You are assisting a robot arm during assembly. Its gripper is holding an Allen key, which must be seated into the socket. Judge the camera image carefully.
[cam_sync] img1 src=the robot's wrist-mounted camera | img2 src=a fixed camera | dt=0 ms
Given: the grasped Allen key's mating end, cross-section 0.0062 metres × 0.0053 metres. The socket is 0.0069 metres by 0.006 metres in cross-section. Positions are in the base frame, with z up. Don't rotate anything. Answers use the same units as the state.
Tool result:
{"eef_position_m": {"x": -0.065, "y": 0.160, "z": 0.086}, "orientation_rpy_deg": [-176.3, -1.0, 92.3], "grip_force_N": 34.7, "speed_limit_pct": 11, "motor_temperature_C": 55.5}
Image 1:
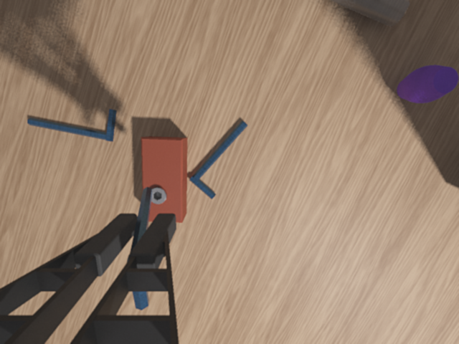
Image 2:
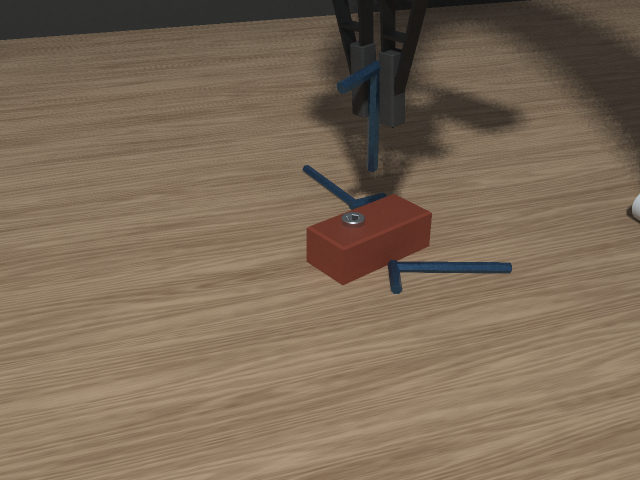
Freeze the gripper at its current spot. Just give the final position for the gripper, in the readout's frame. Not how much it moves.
{"x": -0.065, "y": 0.160, "z": 0.086}
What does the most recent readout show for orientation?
[-176.3, -1.0, 92.3]
